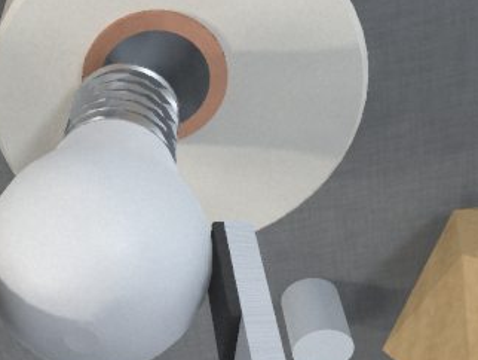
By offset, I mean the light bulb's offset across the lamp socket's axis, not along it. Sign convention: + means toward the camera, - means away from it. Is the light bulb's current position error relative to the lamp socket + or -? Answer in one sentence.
The error is -.

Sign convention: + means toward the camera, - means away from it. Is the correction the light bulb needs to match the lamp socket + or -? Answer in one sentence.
The correction is +.

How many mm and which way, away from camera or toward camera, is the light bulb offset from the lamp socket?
5 mm away from the camera.

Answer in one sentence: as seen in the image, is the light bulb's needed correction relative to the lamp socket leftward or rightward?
Its needed correction is rightward.

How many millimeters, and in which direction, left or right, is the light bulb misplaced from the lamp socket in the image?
7 mm, left

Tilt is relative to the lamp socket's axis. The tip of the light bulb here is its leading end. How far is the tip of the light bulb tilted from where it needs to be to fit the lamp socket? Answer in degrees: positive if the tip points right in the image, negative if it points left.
+6°

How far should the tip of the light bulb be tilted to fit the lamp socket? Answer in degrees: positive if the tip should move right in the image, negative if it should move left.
-6°
